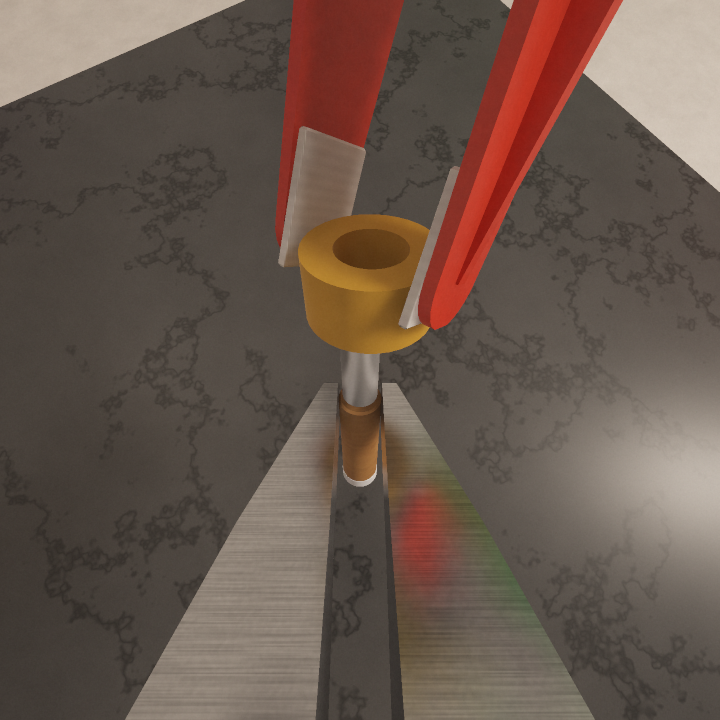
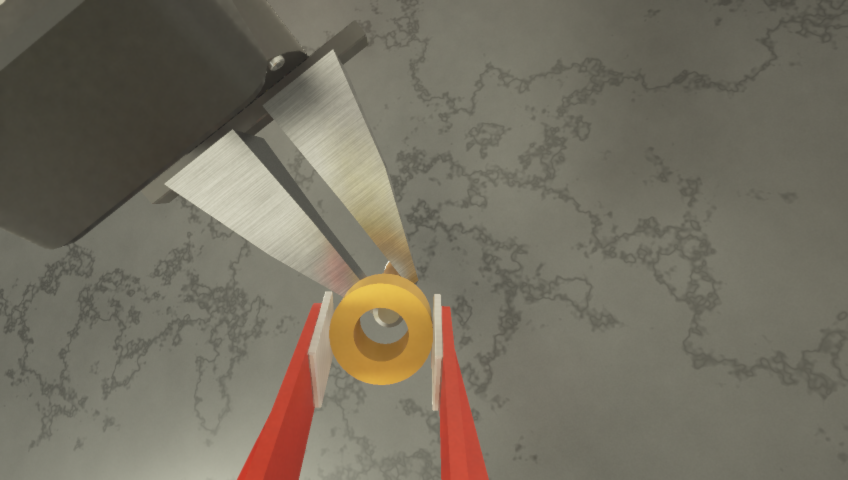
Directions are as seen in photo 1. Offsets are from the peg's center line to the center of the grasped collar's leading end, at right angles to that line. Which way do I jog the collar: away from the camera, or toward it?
toward
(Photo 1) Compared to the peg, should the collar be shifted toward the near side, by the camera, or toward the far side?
Toward the near side, 0.8 mm.
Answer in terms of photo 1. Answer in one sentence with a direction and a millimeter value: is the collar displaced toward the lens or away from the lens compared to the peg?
It is displaced 0.8 mm away from the lens.
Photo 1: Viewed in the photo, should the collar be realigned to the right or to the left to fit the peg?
Left
